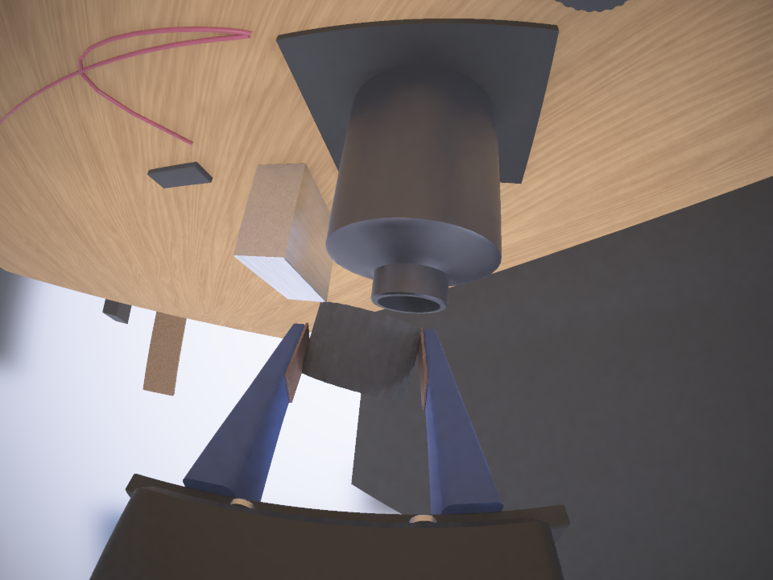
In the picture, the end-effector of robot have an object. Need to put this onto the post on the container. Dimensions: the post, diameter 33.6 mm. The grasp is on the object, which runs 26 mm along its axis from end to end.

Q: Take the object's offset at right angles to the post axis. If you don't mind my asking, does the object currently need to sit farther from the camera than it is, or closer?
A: farther

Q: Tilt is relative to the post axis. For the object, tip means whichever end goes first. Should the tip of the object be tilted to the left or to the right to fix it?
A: The tip should be tilted to the left.

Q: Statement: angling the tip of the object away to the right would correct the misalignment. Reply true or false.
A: false

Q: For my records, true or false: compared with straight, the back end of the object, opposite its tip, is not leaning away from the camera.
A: False

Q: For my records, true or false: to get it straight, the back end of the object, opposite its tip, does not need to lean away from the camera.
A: True

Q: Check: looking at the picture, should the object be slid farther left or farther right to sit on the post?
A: Farther right

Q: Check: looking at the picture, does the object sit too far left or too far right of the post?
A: Too far left

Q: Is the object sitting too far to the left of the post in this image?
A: Yes
